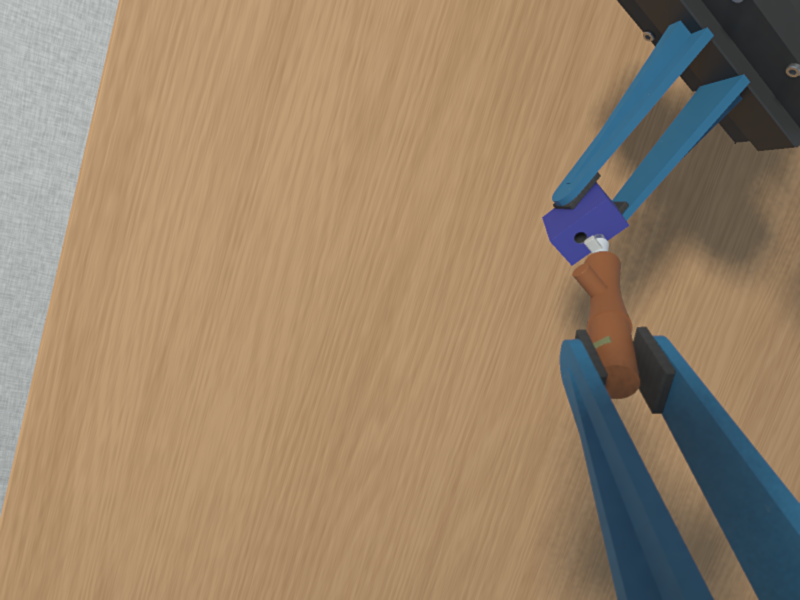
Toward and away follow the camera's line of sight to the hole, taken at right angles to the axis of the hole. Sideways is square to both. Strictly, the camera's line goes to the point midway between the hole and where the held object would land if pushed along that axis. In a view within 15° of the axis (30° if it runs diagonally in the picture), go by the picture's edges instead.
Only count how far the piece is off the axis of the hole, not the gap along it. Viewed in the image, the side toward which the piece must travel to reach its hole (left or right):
Left
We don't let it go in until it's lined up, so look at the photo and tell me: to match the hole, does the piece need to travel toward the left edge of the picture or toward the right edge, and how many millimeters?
Toward the left edge, 5 mm
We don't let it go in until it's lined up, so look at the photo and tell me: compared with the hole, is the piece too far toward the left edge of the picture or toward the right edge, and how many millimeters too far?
Toward the right edge, 5 mm
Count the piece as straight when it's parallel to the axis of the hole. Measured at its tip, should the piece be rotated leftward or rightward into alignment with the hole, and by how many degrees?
Leftward, 8°
